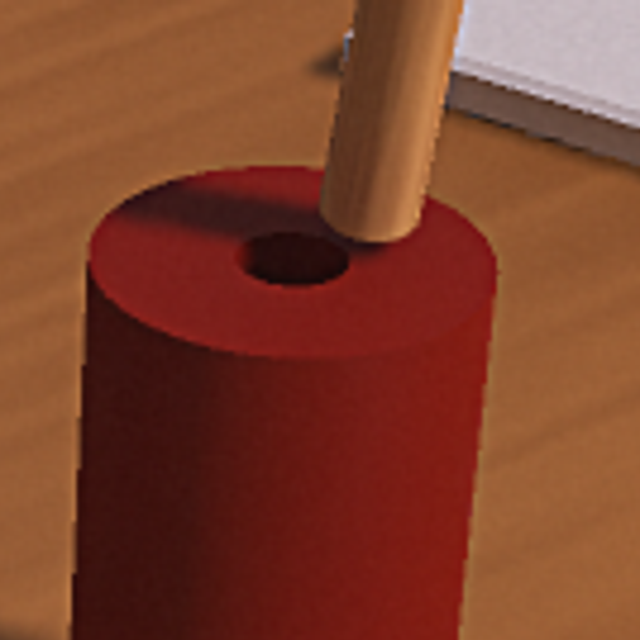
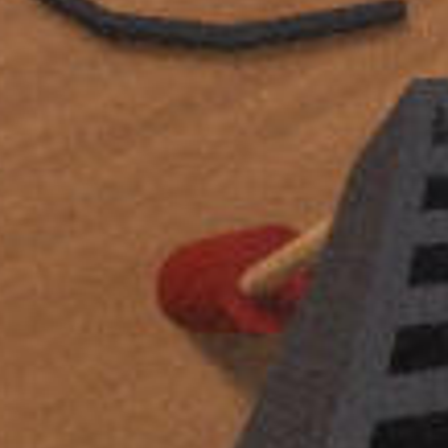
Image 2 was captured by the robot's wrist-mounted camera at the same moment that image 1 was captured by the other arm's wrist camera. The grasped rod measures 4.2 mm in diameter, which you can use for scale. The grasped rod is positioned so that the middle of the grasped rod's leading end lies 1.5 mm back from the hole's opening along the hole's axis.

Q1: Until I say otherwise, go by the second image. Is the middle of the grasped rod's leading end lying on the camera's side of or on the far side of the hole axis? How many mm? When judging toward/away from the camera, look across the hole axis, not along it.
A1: Camera's side, 3.4 mm

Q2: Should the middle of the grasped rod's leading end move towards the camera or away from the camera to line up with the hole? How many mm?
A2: Away, 3.4 mm

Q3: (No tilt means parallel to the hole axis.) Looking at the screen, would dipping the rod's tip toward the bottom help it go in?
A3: No

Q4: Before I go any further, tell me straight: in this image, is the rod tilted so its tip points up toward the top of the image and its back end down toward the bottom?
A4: No
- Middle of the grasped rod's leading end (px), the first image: (368, 209)
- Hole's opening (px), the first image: (292, 259)
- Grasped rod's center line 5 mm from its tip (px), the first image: (389, 106)
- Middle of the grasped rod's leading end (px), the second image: (254, 283)
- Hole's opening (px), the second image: (271, 278)
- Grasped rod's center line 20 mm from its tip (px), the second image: (314, 245)
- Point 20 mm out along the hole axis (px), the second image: (337, 270)
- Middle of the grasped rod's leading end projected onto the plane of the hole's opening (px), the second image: (249, 283)
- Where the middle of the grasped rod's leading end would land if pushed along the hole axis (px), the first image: (365, 243)

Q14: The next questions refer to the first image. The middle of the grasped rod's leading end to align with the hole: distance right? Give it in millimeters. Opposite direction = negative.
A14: -3.0

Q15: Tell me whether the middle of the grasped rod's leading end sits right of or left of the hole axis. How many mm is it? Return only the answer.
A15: Right, 3.0 mm
